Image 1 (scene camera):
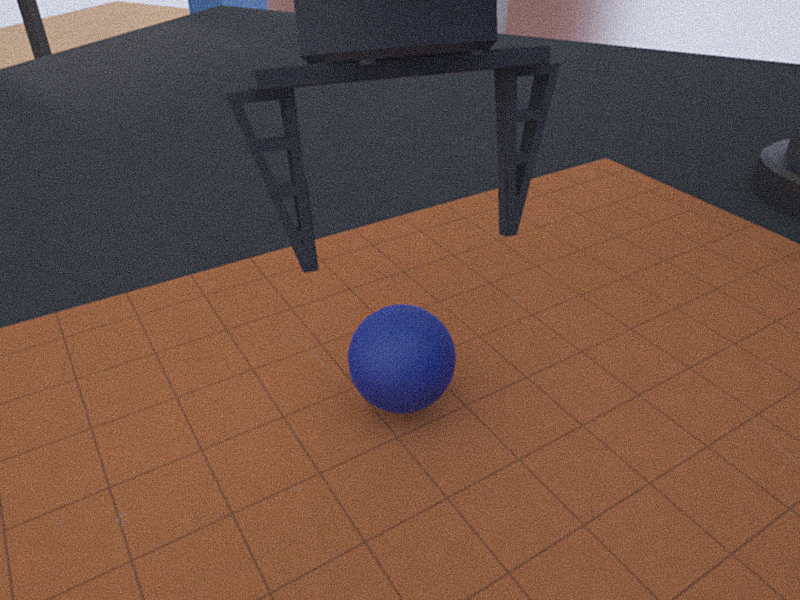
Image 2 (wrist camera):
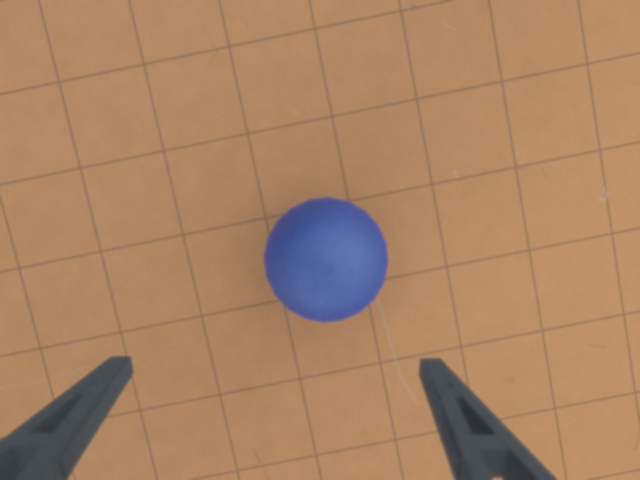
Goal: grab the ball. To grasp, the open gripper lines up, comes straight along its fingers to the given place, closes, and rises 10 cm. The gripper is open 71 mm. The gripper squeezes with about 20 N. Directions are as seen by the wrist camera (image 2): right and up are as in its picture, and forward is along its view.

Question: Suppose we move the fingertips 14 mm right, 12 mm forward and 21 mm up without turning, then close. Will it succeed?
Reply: No.

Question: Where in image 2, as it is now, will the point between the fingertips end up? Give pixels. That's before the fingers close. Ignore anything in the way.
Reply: (330, 276)

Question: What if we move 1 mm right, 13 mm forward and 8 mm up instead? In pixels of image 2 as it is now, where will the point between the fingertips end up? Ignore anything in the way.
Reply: (283, 323)
